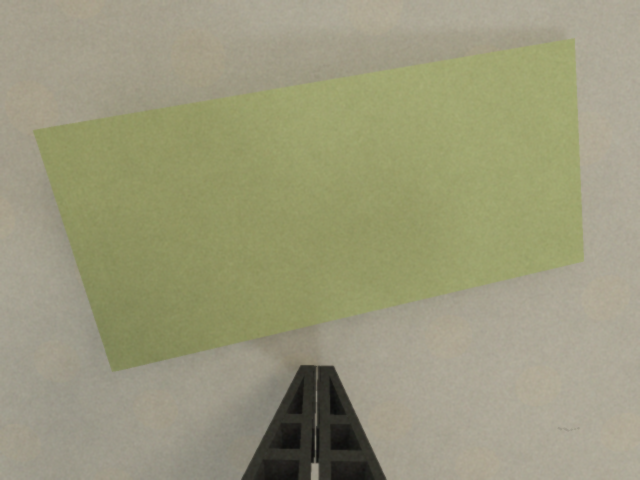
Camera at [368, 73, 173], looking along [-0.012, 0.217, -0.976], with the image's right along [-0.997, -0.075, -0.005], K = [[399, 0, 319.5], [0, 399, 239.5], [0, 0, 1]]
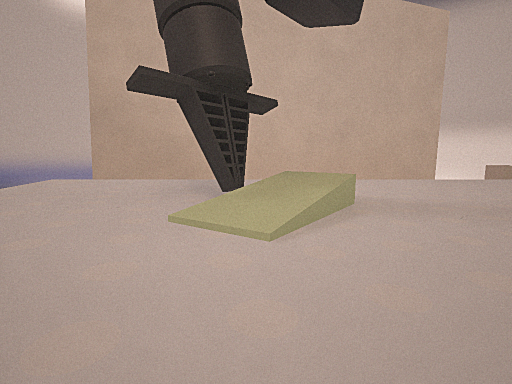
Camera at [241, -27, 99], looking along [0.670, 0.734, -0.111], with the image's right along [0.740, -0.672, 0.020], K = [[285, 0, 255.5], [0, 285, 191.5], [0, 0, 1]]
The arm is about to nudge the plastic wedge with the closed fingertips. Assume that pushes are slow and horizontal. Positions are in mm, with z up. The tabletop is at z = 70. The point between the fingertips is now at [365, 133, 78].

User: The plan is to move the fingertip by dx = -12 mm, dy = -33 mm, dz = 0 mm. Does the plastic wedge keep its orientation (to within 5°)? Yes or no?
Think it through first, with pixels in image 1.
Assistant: The push goes from [316, 383] to [372, 269].
In image 1, it goes mostly up.
The center of mass is at [283, 212].
The push's line passes right of the center of mass.
Pushing up, right of the center of mass, turns it counterclockwise.
Answer: No

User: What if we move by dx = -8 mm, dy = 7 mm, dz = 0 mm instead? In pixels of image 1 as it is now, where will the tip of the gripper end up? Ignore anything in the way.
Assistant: [343, 409]
